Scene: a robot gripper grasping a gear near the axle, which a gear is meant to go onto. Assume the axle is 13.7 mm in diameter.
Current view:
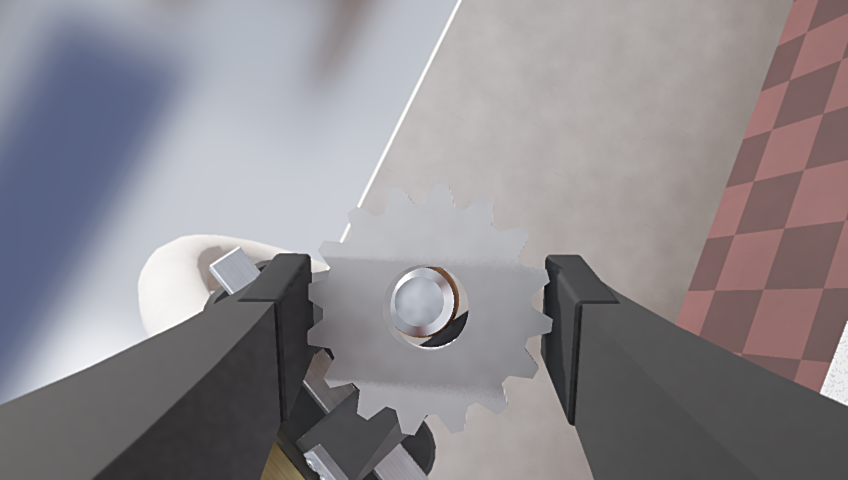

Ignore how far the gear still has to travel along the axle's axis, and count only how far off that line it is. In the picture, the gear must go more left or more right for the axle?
More left
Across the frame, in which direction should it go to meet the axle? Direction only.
left
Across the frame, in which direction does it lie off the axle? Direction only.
right
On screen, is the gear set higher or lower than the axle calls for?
lower
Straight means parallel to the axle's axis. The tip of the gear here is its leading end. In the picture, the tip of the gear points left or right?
right
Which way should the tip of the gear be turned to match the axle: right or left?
Left
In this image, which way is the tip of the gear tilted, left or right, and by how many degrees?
Right, 6.1 degrees
